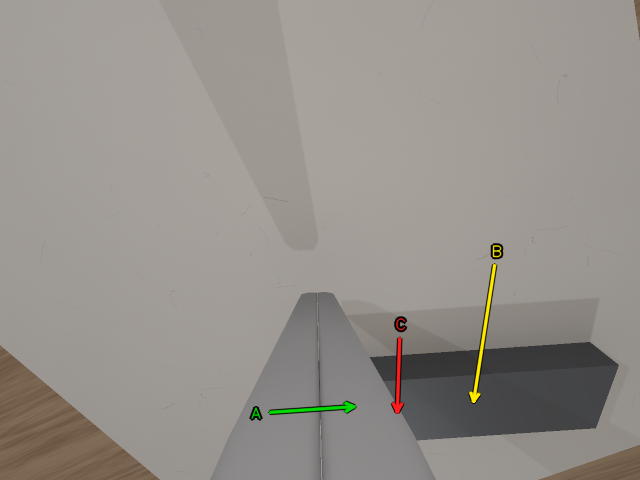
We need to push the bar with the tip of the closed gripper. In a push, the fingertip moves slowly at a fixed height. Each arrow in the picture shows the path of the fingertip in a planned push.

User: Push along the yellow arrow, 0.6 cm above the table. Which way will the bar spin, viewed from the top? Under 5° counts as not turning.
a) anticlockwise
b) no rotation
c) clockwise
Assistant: c
